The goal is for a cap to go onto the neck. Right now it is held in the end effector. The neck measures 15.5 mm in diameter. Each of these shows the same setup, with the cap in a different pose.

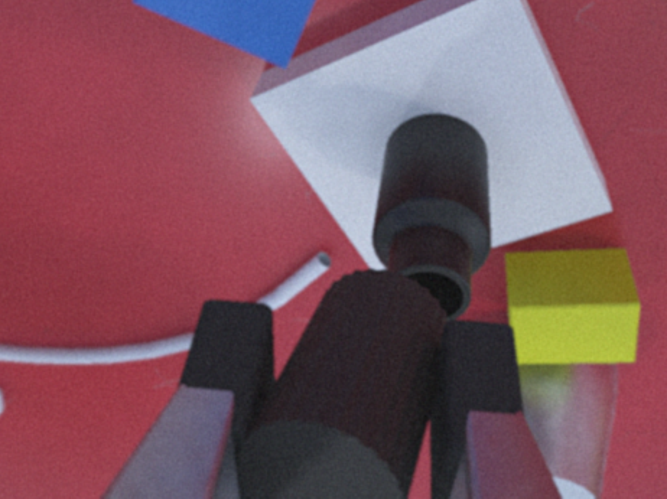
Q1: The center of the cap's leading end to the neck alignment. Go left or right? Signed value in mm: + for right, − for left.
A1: +6.9
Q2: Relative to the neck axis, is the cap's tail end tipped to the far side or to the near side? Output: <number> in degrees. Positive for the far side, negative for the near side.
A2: -10
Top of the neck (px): [427, 296]
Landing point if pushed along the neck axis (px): [391, 265]

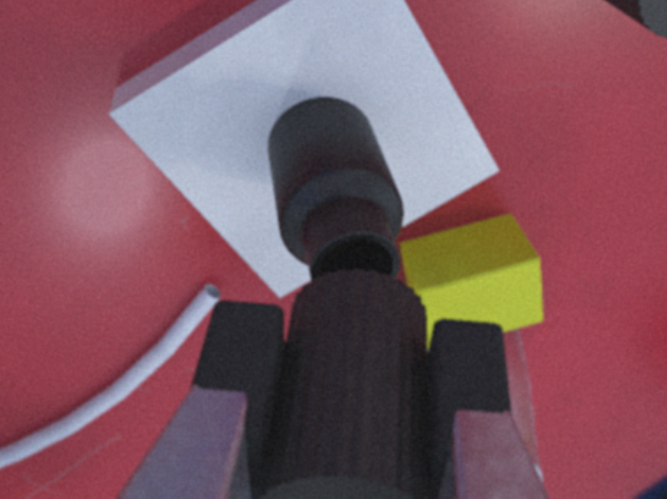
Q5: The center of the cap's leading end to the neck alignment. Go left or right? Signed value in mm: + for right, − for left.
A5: +1.4
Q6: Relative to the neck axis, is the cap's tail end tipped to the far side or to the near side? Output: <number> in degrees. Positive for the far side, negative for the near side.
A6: +6
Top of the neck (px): [356, 269]
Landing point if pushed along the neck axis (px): [349, 276]

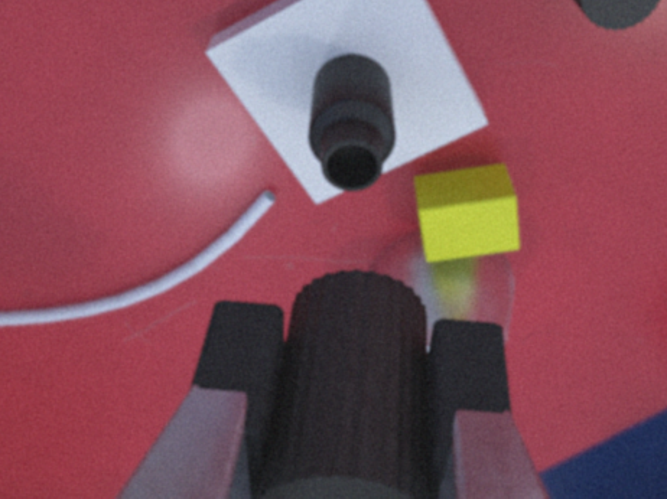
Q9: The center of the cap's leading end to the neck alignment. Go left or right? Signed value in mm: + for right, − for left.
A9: -1.2
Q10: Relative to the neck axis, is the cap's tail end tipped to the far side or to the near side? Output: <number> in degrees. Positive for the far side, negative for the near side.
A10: +7
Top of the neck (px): [352, 166]
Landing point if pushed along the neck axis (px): [356, 114]

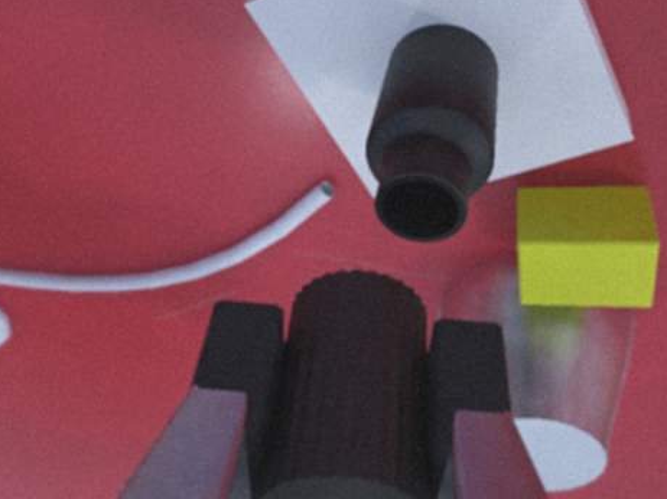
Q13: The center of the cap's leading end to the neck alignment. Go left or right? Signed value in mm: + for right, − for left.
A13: +6.4
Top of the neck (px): [420, 210]
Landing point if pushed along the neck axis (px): [374, 245]

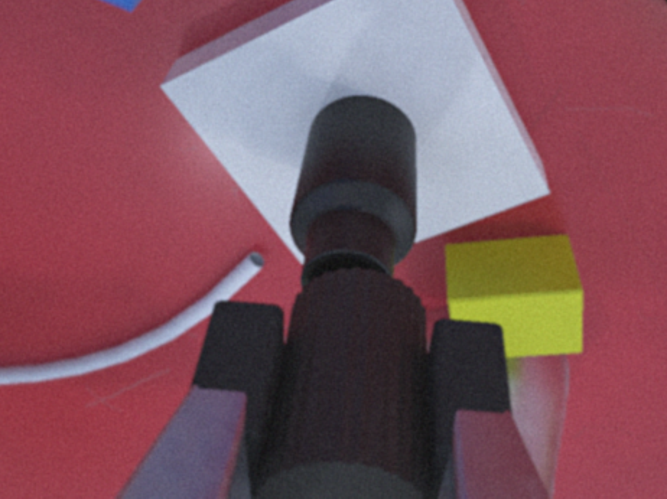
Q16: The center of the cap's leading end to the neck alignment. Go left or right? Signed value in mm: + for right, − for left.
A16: -2.5
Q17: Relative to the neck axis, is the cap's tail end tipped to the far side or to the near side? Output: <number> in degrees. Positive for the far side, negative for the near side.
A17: 0
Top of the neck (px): [346, 285]
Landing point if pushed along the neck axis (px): [361, 285]

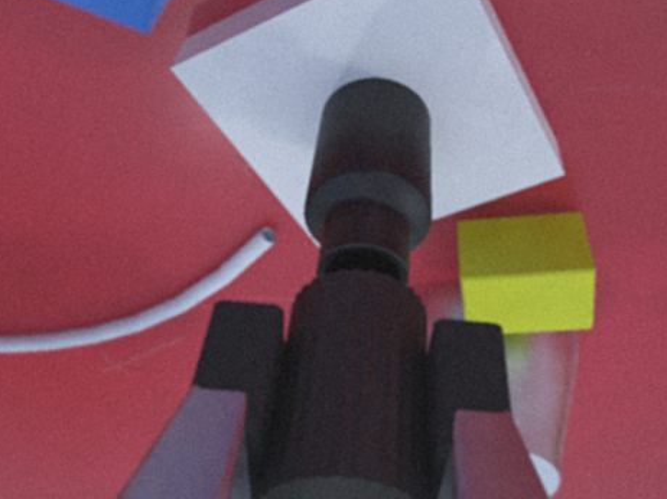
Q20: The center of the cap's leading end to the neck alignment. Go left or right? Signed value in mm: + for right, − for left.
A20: 0.0
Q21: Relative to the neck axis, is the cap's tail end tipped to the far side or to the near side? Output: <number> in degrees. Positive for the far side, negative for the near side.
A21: 0
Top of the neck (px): [362, 277]
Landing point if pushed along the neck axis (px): [362, 277]

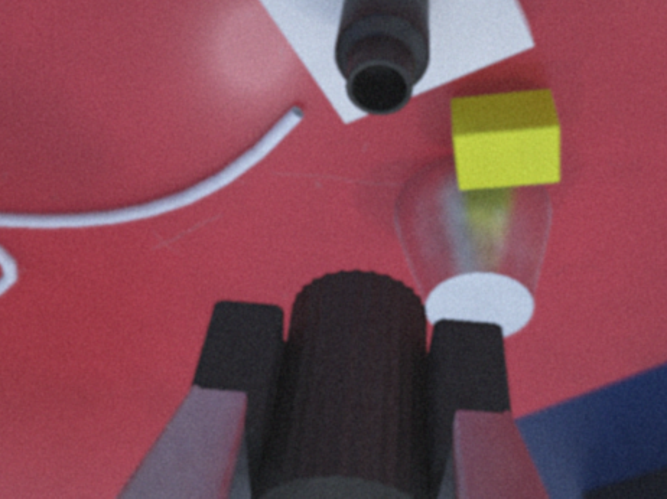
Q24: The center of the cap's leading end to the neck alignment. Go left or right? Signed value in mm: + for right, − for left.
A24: 0.0
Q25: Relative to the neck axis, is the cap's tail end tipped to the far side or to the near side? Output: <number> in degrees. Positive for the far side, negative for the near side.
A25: 0
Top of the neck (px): [379, 88]
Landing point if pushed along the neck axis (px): [378, 90]
